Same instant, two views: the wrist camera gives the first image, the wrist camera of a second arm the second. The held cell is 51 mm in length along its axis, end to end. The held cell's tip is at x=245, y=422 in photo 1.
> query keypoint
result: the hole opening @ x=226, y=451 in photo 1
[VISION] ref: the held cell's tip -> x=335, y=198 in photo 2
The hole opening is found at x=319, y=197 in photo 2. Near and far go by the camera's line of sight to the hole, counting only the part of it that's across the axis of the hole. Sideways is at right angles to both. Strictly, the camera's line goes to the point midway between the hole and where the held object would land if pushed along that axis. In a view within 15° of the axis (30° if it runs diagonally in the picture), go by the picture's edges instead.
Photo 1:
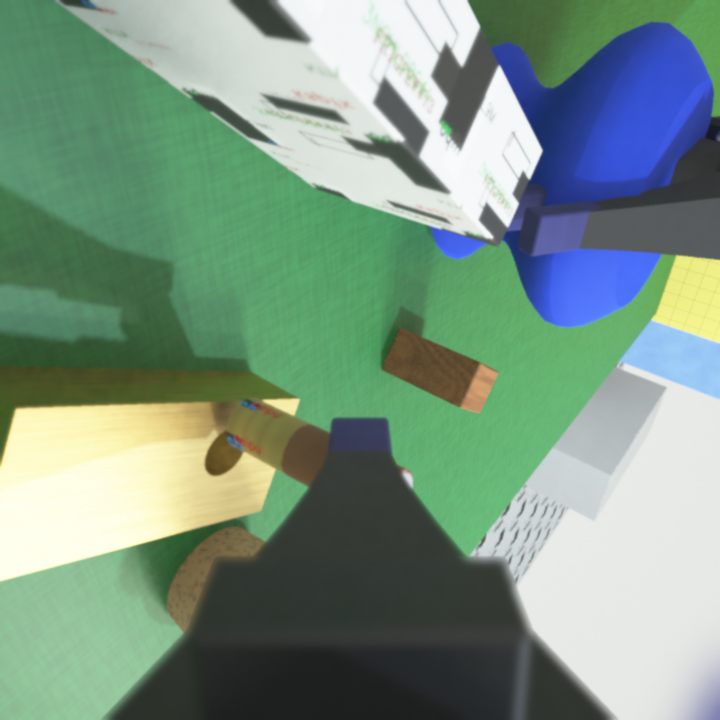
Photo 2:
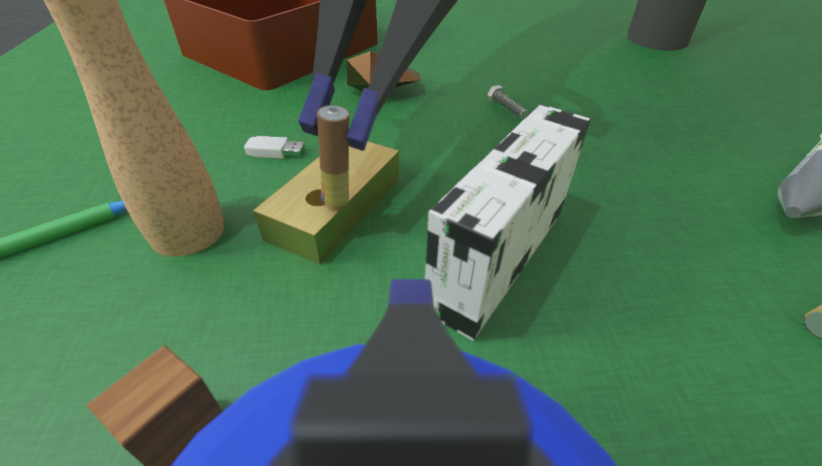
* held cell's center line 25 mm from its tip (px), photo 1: x=314, y=457
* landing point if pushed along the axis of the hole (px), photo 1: x=237, y=416

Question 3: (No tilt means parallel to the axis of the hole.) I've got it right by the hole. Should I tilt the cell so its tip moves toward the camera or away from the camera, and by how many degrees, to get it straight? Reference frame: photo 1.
Tip toward the camera, 3°

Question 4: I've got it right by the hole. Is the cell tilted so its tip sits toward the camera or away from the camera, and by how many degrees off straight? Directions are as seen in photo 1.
Tip away from the camera, 3°

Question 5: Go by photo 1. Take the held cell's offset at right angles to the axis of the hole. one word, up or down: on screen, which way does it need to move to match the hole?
down

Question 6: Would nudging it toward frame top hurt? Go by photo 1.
Yes
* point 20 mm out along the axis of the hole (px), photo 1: x=277, y=486
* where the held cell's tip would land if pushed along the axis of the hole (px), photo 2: x=336, y=203
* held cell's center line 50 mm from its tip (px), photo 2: x=333, y=112

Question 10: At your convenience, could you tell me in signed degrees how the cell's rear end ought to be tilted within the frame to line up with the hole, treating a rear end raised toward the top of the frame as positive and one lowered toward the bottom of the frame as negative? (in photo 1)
-4°
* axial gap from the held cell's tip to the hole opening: 0.0034 m
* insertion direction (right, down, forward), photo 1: [-0.78, -0.38, 0.50]
